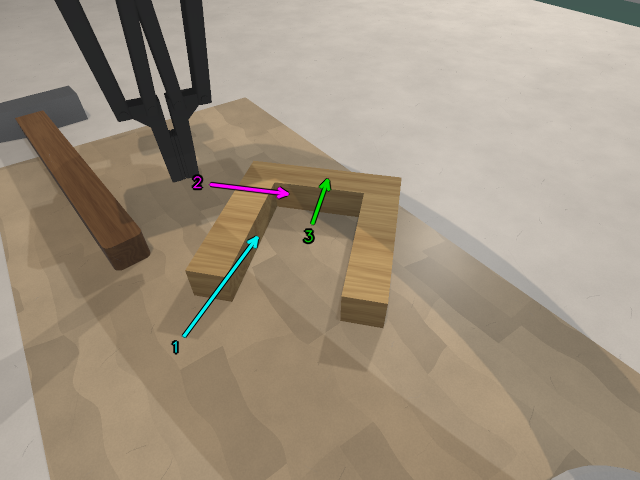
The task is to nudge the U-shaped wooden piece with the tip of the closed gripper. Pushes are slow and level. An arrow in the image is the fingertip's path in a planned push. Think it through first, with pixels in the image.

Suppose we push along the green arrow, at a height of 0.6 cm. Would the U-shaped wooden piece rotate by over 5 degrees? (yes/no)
Center of mass: (311, 221)
Path: (312, 223) to (327, 180)
The line of the push goes through the center of mass.
That leaves almost no lever to turn it.
Answer: no
